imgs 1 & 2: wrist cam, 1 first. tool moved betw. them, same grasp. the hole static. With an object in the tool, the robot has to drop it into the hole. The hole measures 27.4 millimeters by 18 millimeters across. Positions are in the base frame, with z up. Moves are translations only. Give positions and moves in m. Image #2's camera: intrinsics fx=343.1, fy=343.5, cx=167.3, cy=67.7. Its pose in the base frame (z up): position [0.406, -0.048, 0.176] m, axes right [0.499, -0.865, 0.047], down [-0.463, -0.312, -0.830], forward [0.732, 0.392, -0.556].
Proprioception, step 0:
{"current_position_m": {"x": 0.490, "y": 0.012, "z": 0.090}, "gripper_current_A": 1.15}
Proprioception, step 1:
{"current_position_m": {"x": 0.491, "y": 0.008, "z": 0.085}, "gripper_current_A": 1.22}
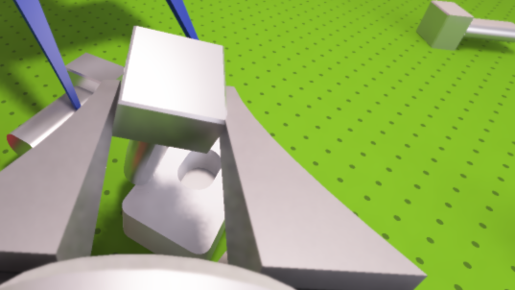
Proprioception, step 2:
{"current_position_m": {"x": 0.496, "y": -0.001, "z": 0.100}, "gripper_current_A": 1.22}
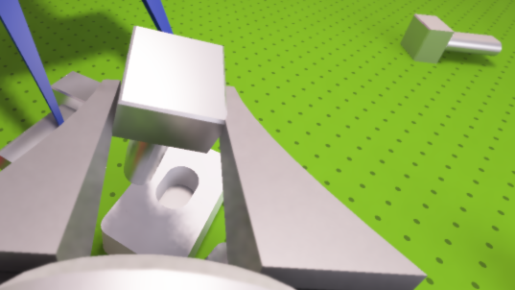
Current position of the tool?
{"x": 0.496, "y": -0.001, "z": 0.100}
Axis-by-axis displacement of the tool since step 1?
{"x": 0.005, "y": -0.009, "z": 0.015}
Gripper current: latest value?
1.22 A
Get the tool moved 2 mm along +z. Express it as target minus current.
{"x": 0.000, "y": 0.000, "z": 0.002}
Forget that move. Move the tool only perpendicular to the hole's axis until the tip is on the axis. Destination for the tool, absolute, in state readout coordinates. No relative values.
{"x": 0.507, "y": -0.017, "z": 0.100}
